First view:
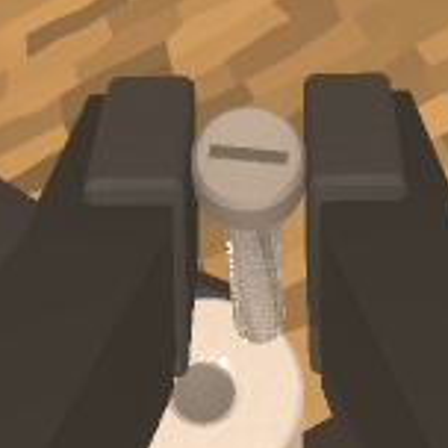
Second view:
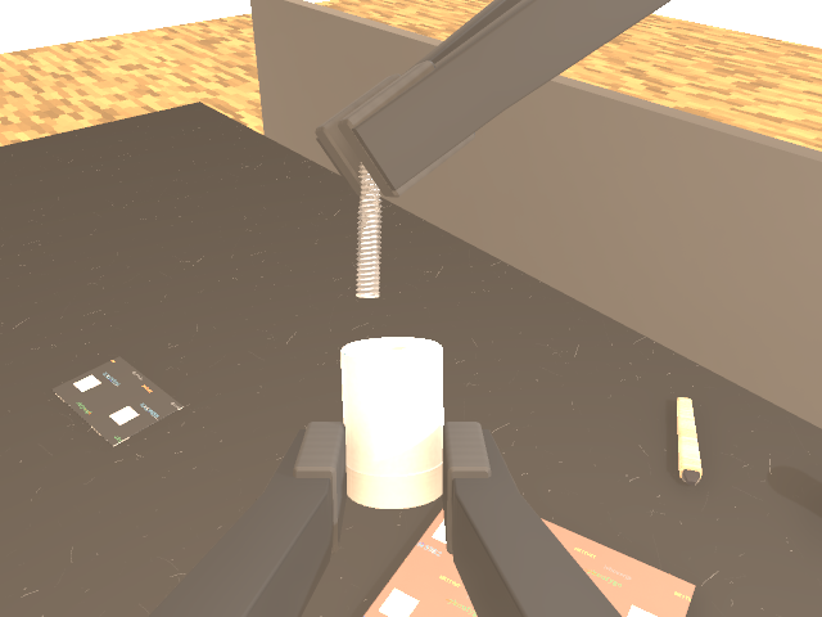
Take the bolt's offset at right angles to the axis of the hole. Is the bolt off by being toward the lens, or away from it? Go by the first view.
Away from the lens, 2.0 mm.
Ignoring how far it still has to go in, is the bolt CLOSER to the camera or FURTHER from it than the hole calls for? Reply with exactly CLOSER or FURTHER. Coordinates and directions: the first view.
FURTHER
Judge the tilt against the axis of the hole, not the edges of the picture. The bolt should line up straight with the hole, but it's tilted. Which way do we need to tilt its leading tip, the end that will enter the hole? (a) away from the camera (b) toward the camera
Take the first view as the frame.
b
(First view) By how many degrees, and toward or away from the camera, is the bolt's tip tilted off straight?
3 degrees, away from the camera.
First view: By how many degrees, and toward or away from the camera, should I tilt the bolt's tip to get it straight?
3 degrees, toward the camera.
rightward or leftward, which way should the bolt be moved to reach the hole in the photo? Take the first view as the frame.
leftward
